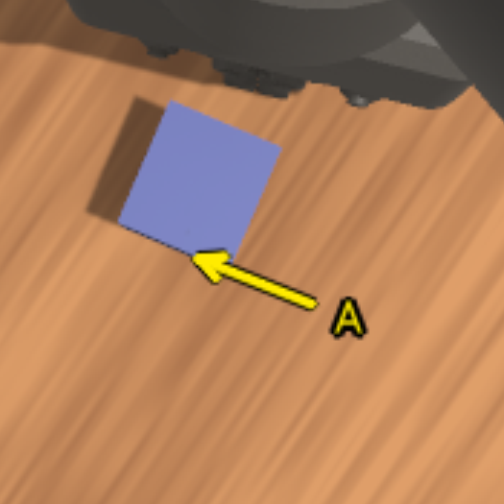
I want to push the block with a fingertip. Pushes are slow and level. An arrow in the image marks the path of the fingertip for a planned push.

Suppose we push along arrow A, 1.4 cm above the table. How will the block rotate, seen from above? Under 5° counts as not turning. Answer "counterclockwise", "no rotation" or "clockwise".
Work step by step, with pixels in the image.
The push goes from [311, 304] to [199, 258].
In the image, it goes mostly left.
The center of mass is at [200, 188].
The push's line passes below the center of mass.
Pushing left, below the center of mass, turns it clockwise.
Answer: clockwise
